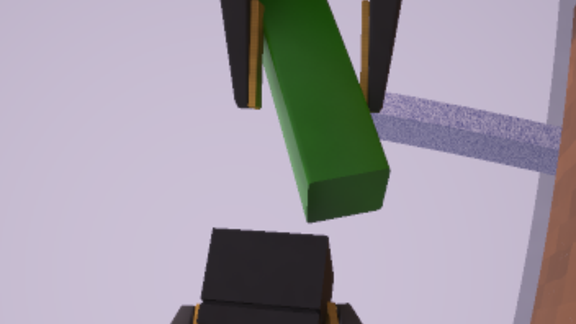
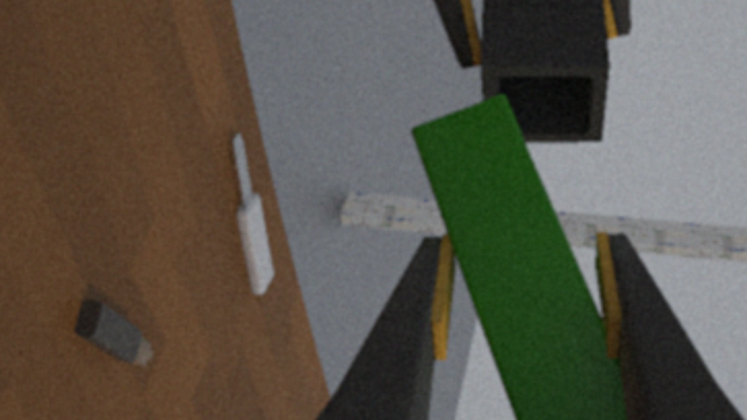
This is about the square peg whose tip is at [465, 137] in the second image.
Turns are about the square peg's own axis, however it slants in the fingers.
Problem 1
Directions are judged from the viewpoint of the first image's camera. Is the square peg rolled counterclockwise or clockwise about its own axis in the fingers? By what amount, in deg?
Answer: clockwise, 6 deg
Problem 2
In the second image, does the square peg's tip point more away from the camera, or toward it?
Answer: away
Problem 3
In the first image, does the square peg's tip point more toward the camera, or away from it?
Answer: toward
